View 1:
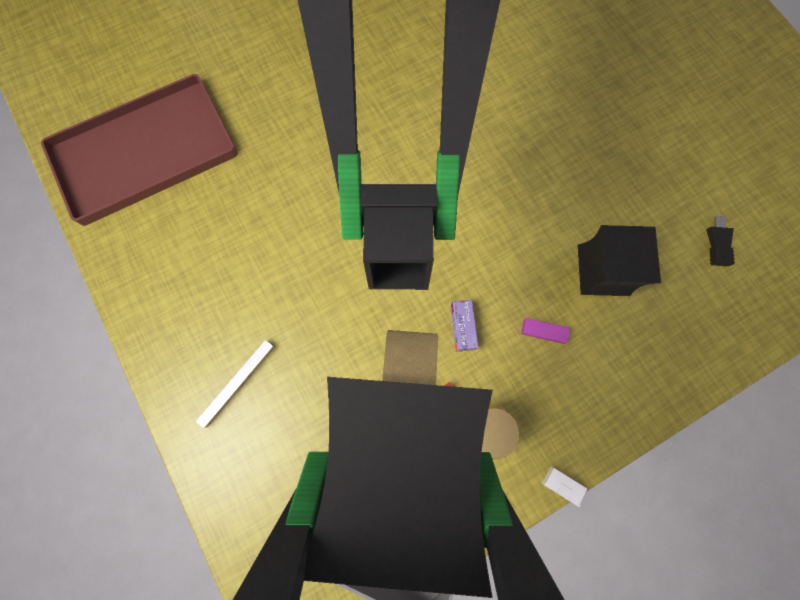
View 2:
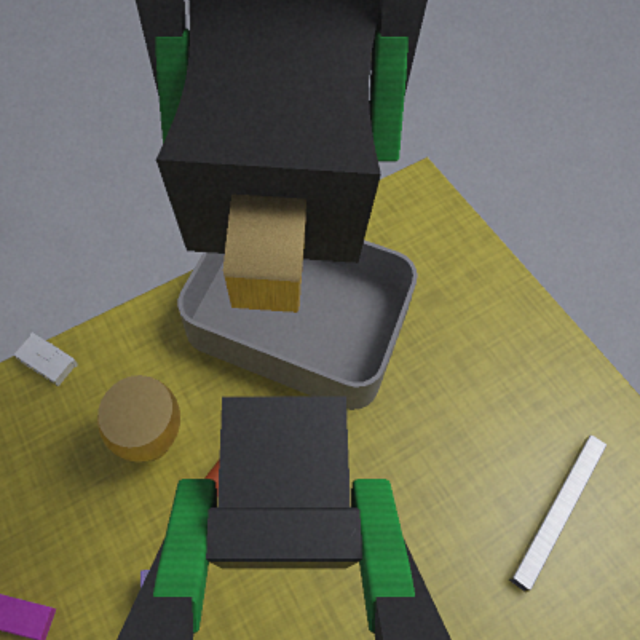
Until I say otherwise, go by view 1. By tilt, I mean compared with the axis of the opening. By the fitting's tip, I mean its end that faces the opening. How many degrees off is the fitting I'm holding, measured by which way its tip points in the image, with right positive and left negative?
4°
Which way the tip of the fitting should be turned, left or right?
It should be turned to the left.
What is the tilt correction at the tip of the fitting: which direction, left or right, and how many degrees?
Left, 4°
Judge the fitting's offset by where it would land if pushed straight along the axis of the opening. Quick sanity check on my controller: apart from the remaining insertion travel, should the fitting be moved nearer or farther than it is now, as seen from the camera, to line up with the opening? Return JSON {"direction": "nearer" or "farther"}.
{"direction": "farther"}
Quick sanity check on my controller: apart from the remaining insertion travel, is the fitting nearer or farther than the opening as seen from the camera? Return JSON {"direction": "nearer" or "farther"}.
{"direction": "nearer"}
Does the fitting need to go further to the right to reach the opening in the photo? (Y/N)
N
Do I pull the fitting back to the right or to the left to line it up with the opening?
left
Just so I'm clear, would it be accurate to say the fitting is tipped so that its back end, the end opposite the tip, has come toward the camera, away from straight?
Yes
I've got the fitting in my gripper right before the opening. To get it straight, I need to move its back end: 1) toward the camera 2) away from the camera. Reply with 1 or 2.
2
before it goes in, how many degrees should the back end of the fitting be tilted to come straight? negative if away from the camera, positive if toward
-4°
